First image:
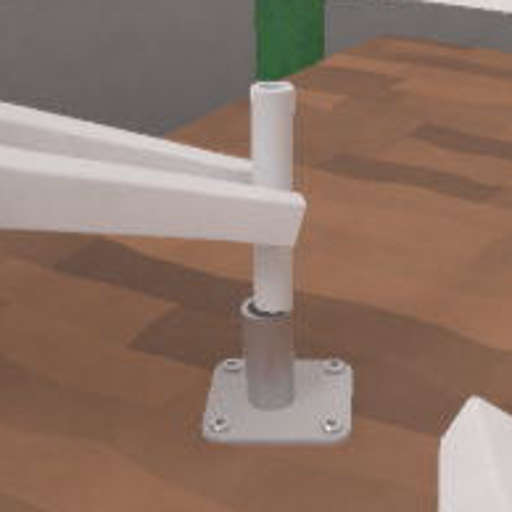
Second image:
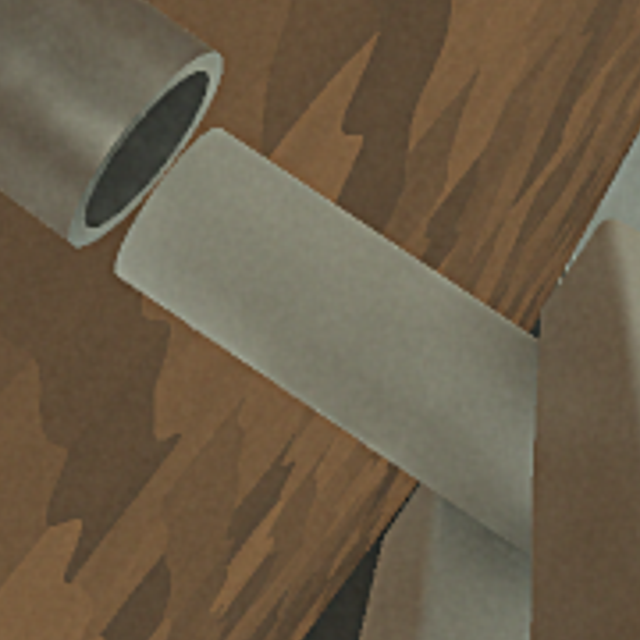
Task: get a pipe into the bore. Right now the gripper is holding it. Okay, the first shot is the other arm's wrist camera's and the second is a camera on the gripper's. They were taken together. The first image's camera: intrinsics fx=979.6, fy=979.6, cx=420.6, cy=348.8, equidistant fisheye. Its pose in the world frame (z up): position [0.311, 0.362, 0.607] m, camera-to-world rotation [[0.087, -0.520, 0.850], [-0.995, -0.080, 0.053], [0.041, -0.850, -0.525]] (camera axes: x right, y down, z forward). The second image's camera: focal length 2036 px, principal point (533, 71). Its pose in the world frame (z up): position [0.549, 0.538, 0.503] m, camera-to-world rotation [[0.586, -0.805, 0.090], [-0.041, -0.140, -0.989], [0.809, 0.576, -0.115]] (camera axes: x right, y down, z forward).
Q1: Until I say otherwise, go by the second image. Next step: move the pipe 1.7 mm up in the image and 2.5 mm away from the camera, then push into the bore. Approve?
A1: No. That move goes the wrong way. Swing the pipe's rear end 2.4 deg down in the image, pivoting on its tip. Move the pipe 1.7 mm up in the image and 2.5 mm towards the camera. Then slide it straight in.
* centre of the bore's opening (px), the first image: (266, 307)
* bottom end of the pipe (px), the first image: (273, 303)
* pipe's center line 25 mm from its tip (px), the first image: (272, 218)
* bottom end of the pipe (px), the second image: (169, 201)
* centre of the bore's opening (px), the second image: (148, 149)
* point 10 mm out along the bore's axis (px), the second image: (282, 248)
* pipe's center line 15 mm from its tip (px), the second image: (375, 340)
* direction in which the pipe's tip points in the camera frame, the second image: [-0.83, -0.54, 0.10]
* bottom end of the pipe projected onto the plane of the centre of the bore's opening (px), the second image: (138, 178)
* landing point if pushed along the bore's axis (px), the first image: (274, 310)
